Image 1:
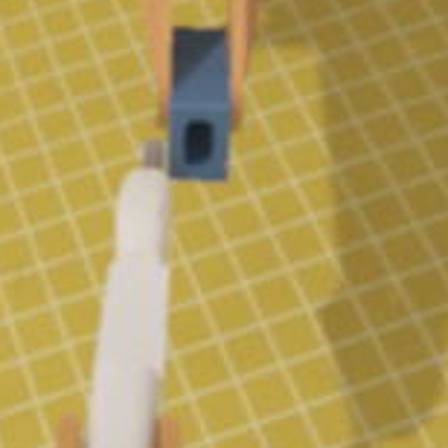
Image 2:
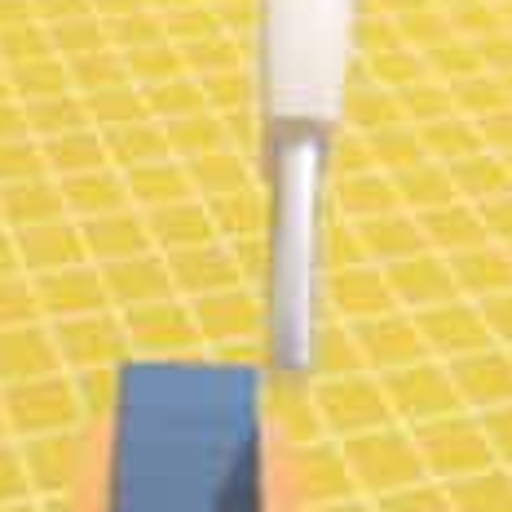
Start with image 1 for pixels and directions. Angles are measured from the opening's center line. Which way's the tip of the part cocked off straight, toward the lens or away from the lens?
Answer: Away

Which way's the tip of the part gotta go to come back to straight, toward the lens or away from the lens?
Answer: Toward

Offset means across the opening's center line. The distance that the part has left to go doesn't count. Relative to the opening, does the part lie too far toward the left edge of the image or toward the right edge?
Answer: It lies too far toward the left edge.

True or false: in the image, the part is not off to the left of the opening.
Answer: False

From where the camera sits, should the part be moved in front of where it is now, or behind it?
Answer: in front

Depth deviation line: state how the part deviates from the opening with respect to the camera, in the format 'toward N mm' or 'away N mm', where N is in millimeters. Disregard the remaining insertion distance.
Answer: away 1.8 mm
